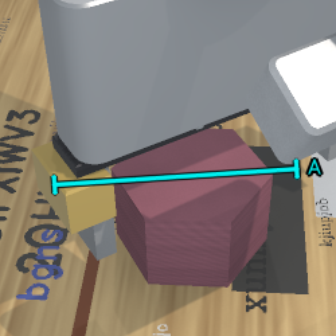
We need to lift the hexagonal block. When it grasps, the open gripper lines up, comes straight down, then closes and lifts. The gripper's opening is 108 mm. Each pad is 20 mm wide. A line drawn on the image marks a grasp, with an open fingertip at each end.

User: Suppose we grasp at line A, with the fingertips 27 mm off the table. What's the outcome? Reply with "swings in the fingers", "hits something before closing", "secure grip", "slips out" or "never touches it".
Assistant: secure grip
